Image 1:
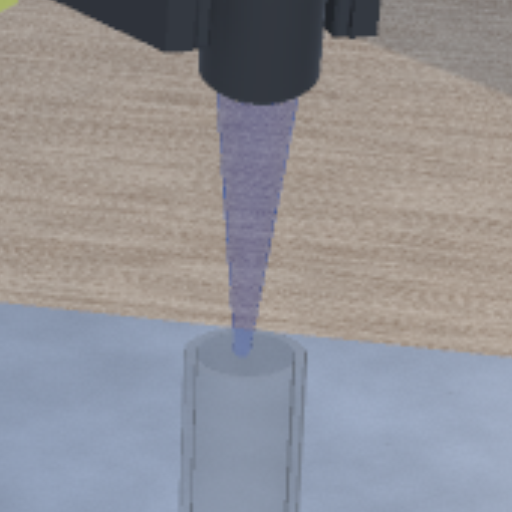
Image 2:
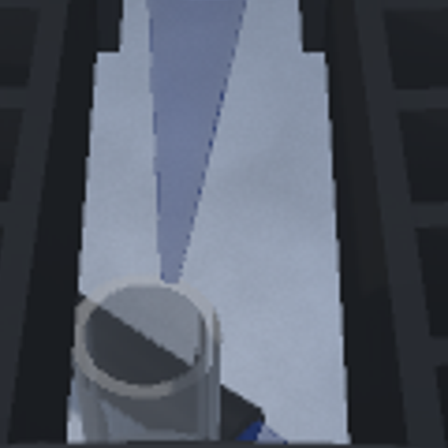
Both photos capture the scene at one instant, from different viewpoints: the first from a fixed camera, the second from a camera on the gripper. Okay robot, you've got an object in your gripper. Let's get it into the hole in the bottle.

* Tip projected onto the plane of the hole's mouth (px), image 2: (170, 291)
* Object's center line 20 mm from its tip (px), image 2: (182, 155)
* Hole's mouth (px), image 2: (145, 334)
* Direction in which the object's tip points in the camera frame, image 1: [-0.03, 0.75, 0.66]
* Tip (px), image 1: (242, 351)
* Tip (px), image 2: (170, 277)
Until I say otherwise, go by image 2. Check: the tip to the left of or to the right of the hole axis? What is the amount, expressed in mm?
3 mm right
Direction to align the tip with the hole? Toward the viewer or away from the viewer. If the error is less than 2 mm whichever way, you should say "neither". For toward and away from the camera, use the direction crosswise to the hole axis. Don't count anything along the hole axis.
Toward
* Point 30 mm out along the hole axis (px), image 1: (253, 158)
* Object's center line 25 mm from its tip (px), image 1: (250, 210)
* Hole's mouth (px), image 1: (245, 354)
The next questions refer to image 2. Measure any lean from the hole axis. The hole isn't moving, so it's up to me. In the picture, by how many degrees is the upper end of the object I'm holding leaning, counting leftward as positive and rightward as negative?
-5.1°
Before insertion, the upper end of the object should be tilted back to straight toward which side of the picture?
Left
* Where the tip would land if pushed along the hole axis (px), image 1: (241, 374)
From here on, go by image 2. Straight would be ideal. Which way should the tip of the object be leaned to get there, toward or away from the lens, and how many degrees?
Away from the lens, 14.0°
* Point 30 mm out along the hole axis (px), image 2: (138, 200)
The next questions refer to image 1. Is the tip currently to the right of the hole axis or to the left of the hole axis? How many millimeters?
1 mm left
